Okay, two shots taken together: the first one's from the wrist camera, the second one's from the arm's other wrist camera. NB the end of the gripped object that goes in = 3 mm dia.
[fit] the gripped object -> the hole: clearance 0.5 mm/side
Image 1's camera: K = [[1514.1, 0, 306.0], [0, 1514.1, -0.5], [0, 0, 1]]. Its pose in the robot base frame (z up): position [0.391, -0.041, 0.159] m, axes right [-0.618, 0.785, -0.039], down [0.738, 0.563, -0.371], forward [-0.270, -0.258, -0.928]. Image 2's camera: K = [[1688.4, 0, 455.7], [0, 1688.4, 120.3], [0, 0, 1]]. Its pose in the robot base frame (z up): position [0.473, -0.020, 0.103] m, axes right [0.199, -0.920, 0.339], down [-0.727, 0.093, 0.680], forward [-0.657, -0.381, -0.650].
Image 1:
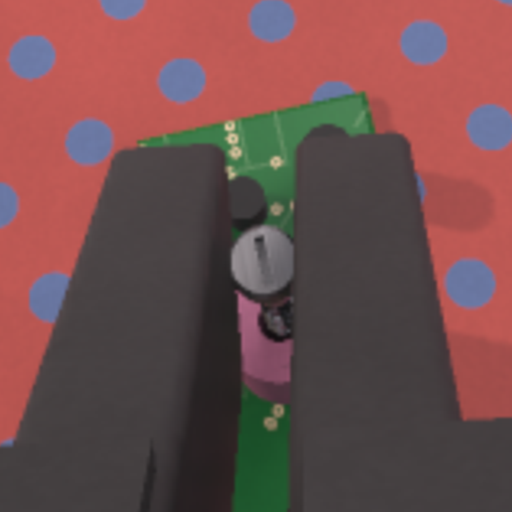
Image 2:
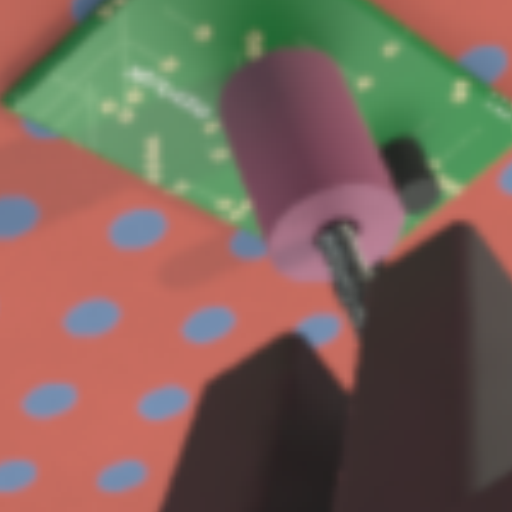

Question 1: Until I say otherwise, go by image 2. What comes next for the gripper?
It's lined up and straight, so push it straight in.
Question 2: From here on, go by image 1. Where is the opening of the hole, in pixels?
[279, 320]
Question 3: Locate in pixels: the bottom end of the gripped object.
[282, 318]
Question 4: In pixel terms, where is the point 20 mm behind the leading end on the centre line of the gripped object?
[267, 273]
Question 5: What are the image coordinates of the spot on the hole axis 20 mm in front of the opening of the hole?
[265, 276]
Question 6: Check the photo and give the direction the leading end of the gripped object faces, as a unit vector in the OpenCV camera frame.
[0.04, 0.38, 0.93]
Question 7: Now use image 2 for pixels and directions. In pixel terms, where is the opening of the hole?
[336, 234]
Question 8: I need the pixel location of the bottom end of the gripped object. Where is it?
[335, 238]
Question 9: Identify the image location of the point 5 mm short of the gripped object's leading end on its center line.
[354, 285]
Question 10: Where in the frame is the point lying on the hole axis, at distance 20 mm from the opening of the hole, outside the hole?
[418, 435]
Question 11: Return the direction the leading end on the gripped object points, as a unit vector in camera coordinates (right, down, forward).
[-0.34, -0.68, 0.65]
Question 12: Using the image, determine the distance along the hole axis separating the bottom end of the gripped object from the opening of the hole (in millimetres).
0 mm
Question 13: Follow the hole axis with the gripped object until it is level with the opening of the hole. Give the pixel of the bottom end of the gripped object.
[334, 237]
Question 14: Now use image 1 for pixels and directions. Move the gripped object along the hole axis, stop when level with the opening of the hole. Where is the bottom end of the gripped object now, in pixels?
[282, 318]
